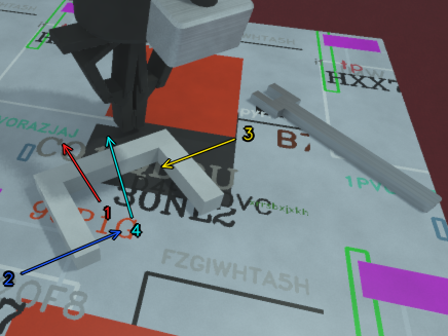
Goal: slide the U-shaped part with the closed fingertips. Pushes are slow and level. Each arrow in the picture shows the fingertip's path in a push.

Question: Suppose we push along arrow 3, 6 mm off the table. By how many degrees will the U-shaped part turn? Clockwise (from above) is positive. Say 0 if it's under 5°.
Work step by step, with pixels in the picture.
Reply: The push goes from [234, 139] to [163, 166].
In the picture, it goes mostly left.
The center of mass is at [120, 181].
The push's line passes through the center of mass.
Pushing left, through the center of mass, slides it with almost no turn.
Answer: 0
